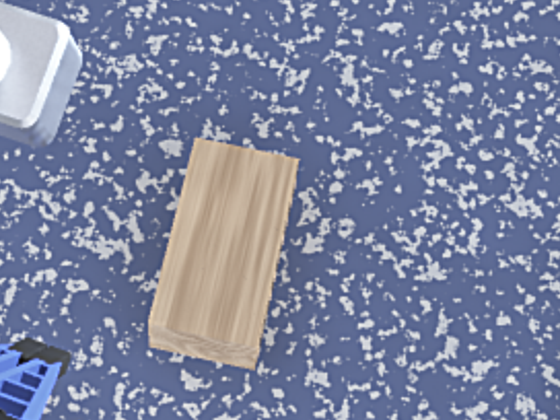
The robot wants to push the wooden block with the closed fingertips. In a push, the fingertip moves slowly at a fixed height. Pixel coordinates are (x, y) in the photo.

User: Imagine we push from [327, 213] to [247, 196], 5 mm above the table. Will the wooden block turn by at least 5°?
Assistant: Yes.

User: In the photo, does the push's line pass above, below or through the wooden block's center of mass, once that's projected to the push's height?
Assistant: Above it

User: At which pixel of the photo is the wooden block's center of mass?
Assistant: [224, 252]

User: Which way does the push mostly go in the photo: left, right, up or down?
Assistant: left
